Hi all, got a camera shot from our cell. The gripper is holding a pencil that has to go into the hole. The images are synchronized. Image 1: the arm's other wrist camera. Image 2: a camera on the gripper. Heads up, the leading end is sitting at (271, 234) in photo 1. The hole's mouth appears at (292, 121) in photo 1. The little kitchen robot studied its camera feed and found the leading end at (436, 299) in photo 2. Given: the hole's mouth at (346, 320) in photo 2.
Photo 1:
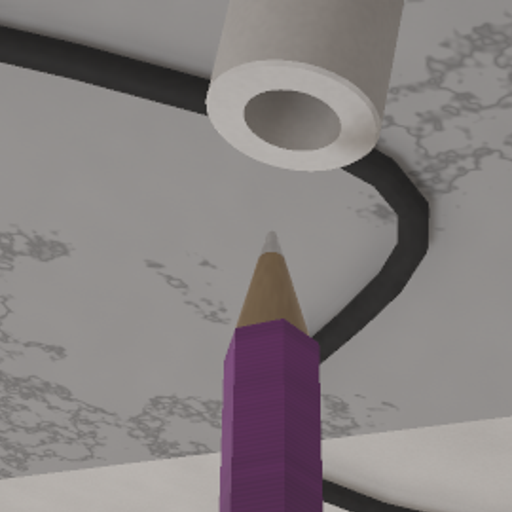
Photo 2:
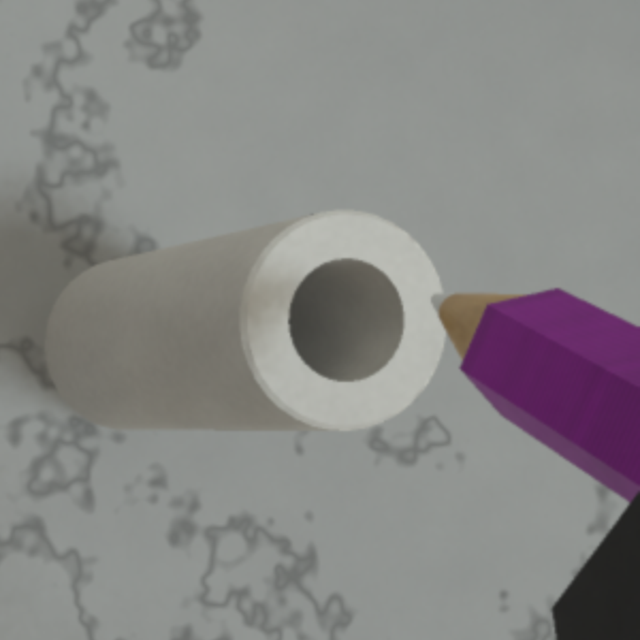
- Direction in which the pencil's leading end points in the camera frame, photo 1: [0.01, -0.77, 0.64]
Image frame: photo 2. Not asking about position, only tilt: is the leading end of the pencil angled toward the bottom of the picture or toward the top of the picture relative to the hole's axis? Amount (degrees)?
Up, 15 degrees
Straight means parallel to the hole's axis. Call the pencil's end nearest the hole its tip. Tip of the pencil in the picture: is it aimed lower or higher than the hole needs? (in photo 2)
higher
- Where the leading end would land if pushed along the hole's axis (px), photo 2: (344, 310)
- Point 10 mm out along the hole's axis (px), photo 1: (274, 206)
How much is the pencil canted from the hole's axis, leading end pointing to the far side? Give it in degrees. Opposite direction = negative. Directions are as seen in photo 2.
12
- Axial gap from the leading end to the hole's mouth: 13 mm
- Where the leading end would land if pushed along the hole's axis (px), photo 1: (294, 126)
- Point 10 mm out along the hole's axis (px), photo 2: (417, 312)
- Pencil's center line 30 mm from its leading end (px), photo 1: (270, 476)
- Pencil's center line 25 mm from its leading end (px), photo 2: (595, 390)
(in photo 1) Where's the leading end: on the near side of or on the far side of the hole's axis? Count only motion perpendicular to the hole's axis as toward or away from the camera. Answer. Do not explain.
Far side
